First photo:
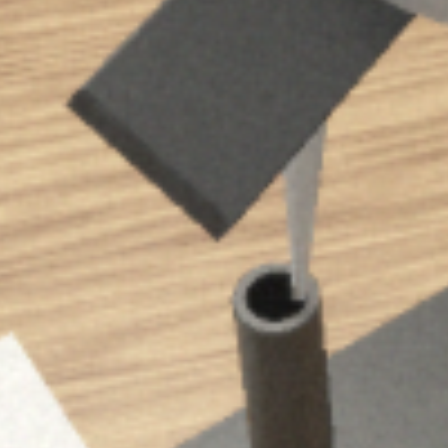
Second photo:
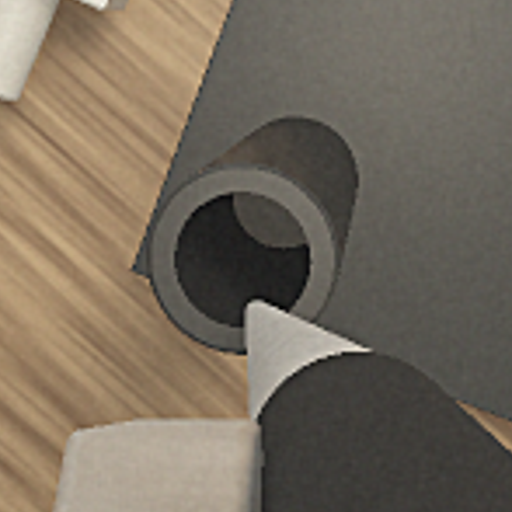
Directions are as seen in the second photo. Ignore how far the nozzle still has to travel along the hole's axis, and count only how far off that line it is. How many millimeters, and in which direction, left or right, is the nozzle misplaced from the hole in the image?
1.2 mm, right
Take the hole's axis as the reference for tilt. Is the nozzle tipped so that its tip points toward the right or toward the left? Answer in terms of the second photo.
Its tip points toward the left.
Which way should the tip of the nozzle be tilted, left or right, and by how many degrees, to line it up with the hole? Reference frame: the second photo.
Right, 9 degrees
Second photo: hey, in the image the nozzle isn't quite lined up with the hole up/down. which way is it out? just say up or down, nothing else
down
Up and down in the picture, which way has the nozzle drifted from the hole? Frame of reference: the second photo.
Down
